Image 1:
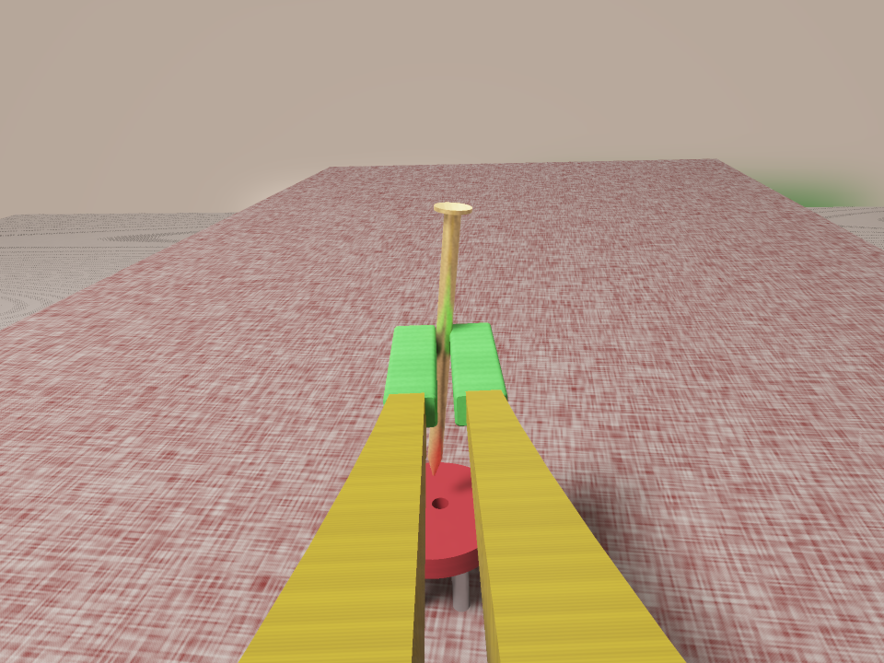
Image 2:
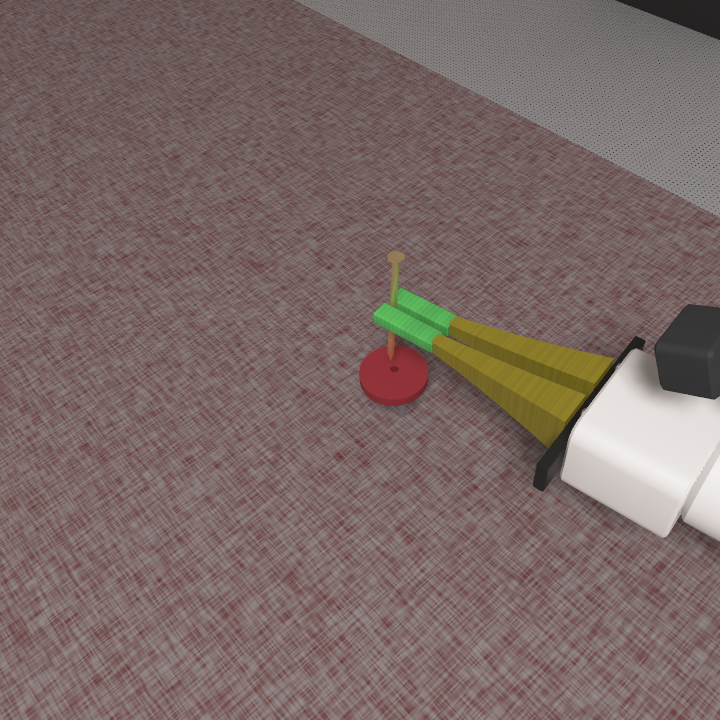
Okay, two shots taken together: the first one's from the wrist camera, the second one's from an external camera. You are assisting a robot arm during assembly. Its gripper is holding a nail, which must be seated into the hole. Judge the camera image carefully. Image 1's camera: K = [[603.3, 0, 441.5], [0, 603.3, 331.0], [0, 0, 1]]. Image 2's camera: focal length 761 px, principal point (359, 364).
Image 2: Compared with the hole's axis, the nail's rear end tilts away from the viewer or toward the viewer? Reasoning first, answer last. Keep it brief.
Tip at (390, 360)
50 mm back along its center line: (393, 297)
If it were straight, that would be at (388, 302)
The difference has a component of 5.5 px away from the viewer
At about 1.29 px/mm, that's 5.5 / 1.29 = 4.3 mm
Its rear end leans asin(4.3 / 50) = 5° that way, so its tip points toward the viewer
Final answer: Away

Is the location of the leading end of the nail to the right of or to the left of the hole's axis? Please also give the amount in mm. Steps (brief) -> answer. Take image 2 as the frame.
Tip at (390, 360), hole at (394, 369)
Gap along the axis ≈ 9.1 mm
Pushed straight in, it lands at (390, 369)
Its miss has a component of 3.5 px to the left
Scale that way ≈ 1.62 px/mm
Offset = 3.5 / 1.62 = 2.2 mm
Final answer: Left, 2.2 mm
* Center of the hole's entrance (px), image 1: (440, 503)
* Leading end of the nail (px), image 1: (433, 475)
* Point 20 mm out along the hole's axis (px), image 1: (437, 446)
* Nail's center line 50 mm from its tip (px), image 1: (445, 316)
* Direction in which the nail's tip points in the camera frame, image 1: [-0.06, 0.92, 0.40]
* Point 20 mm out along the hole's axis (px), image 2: (393, 348)
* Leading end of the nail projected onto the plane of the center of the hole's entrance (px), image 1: (435, 500)

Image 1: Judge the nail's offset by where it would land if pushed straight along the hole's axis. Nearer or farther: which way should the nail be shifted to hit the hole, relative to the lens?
Nearer

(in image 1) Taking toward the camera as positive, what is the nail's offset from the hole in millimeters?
-1.6 mm

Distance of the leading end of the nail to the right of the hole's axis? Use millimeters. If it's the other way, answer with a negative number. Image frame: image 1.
-1.4
